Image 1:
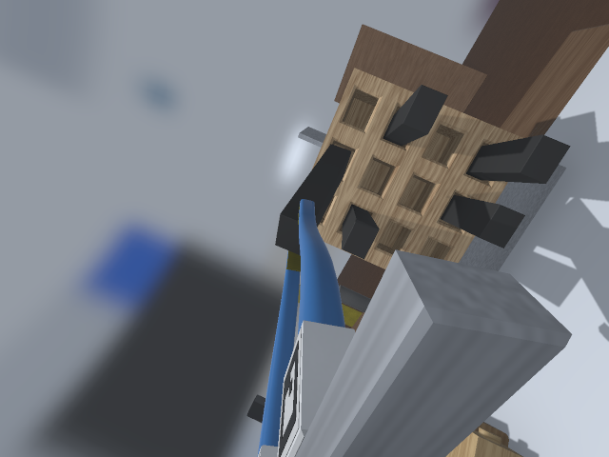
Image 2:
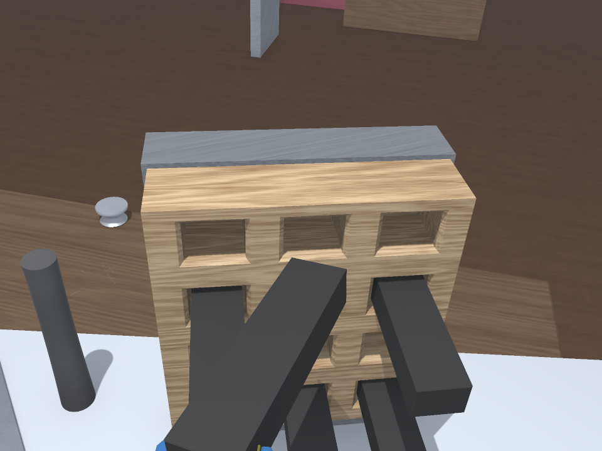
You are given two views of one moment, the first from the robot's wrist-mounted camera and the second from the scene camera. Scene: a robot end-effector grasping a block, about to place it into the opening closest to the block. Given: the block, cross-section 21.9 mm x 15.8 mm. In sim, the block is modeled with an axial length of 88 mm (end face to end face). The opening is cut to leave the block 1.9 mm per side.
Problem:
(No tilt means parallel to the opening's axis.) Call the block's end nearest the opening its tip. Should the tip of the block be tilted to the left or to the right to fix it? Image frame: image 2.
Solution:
The tip should be tilted to the left.
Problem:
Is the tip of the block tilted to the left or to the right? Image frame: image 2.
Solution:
The tip is tilted to the right.
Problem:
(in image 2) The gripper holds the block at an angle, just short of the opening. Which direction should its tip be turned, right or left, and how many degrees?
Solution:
Left, 28 degrees
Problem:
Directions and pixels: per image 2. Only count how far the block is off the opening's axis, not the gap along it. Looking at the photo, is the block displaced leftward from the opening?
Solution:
Yes
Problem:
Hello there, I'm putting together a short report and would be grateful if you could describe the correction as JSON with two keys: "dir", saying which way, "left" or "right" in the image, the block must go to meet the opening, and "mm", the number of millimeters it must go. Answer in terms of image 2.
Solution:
{"dir": "right", "mm": 2}
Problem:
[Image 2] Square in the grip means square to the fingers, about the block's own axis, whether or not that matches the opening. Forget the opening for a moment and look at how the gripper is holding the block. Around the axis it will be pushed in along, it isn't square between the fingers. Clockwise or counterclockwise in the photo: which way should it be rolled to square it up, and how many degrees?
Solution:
counterclockwise, 2 degrees
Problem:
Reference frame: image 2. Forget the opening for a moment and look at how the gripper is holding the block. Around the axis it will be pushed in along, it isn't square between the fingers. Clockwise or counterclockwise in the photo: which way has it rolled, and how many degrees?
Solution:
clockwise, 2 degrees
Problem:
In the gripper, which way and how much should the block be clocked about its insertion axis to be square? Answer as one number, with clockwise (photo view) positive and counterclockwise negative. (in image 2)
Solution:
-2°
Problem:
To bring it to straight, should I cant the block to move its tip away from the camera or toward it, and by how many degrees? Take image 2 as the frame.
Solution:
Tip toward the camera, 10°
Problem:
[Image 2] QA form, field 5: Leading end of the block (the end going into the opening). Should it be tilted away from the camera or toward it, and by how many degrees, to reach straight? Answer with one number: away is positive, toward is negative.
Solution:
-10°
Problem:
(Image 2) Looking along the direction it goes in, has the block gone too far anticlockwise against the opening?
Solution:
Yes
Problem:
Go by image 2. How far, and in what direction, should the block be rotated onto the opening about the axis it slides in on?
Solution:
5 degrees clockwise
